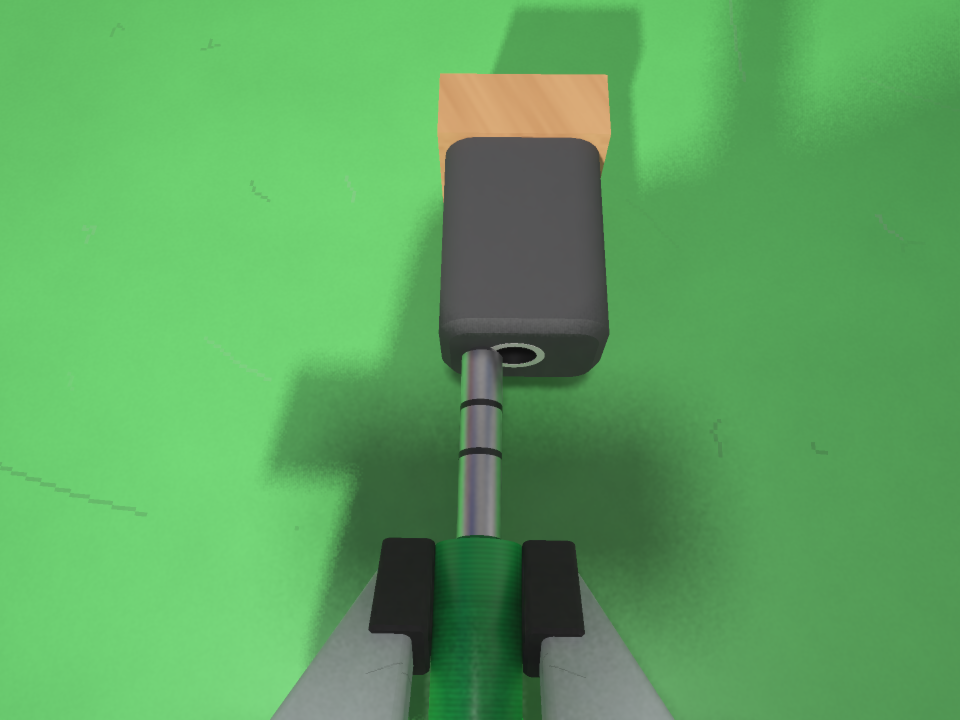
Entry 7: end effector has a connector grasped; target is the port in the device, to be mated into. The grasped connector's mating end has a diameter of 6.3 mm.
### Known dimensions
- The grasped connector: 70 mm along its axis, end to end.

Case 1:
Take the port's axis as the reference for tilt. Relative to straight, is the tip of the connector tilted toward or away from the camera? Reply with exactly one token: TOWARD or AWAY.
AWAY
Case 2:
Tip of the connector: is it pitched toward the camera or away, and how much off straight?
Away, 2°
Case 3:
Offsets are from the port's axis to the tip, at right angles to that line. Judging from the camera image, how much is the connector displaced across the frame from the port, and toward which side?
5.0 mm toward the left
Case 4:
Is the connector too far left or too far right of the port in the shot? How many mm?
Left, 5.0 mm
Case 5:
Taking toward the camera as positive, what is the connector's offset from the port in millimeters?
1.6 mm
